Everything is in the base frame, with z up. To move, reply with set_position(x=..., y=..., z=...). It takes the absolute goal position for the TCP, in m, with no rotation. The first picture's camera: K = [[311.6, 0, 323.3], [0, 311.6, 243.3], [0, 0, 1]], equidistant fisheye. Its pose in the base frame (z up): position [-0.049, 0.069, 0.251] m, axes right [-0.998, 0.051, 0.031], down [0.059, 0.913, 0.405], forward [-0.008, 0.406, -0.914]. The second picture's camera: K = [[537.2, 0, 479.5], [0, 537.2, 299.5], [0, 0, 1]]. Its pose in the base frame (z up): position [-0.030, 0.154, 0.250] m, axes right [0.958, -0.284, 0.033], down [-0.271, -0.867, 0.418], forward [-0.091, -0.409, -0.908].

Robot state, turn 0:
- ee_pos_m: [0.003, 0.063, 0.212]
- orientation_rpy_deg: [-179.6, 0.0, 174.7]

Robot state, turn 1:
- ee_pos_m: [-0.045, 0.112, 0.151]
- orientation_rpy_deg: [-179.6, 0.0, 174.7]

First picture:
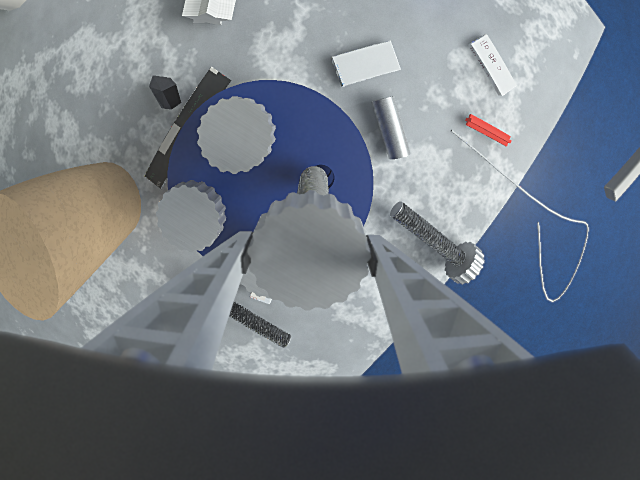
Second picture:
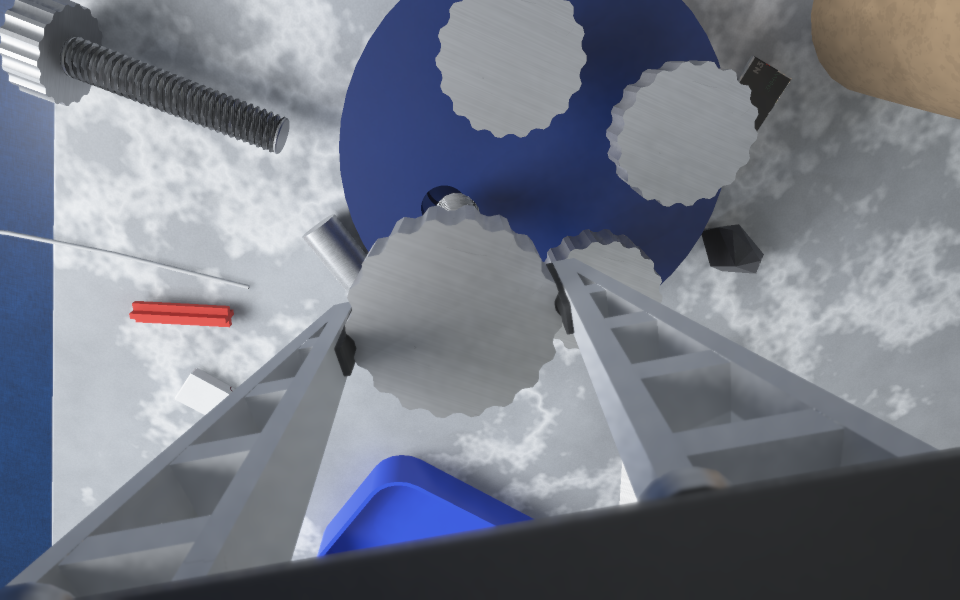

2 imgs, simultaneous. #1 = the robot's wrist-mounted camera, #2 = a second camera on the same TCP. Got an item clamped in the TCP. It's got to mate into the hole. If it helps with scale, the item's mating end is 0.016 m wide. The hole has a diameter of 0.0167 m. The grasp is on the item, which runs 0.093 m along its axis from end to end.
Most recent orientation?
[-179.6, 0.0, 174.7]
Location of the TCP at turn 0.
[0.003, 0.063, 0.212]
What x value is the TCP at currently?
-0.045
